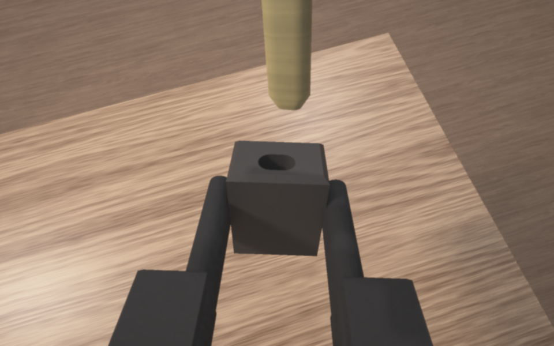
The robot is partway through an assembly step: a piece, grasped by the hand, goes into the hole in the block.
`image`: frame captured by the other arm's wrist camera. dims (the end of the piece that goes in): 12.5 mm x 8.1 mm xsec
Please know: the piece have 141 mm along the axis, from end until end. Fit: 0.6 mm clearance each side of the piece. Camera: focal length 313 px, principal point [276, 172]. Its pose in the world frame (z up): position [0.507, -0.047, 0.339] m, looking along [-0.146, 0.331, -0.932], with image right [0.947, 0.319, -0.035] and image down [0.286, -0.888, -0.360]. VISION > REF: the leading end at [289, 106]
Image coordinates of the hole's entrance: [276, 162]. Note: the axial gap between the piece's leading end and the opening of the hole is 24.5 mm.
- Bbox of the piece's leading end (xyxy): [277, 102, 301, 110]
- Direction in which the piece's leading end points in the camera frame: [0.05, 0.77, 0.63]
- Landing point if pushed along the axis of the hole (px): [286, 168]
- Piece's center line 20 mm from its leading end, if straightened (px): [293, 37]
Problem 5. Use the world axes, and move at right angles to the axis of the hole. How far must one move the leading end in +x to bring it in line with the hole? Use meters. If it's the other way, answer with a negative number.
-0.004
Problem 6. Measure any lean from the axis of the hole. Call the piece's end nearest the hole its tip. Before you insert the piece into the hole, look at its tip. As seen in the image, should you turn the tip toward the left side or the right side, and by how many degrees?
The left side, 4 degrees
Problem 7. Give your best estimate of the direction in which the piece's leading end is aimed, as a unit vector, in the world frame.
[0.17, -0.46, -0.87]
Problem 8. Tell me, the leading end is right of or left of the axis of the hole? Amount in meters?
Right, 0.003 m
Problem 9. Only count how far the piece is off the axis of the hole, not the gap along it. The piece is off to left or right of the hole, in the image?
Right
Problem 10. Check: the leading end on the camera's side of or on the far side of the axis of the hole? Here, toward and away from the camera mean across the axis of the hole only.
Camera's side
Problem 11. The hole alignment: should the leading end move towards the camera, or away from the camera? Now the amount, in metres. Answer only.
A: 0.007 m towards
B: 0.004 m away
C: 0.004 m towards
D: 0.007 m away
B
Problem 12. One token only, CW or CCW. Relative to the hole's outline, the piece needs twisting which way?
CCW
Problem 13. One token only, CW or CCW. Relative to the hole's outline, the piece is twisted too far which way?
CW
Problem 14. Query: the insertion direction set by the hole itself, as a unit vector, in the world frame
[0.10, -0.47, -0.88]
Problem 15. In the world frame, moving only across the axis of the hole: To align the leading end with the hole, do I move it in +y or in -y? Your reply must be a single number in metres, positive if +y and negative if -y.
0.002
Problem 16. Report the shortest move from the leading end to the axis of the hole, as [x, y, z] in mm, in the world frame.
[-4.3, 2.1, -1.6]
